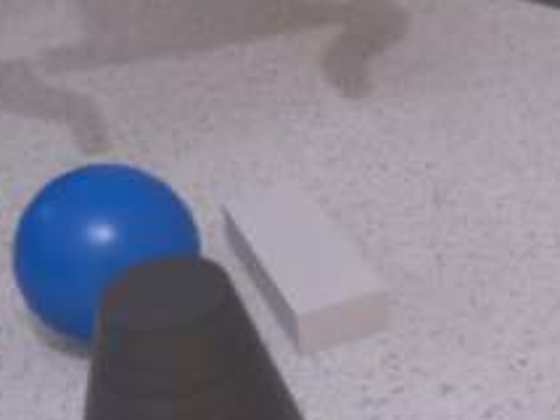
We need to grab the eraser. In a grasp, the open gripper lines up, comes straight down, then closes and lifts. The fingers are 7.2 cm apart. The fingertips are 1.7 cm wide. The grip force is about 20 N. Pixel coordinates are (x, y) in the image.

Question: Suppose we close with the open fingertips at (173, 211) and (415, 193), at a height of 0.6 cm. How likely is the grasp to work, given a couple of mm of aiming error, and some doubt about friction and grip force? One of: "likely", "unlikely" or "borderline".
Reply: borderline
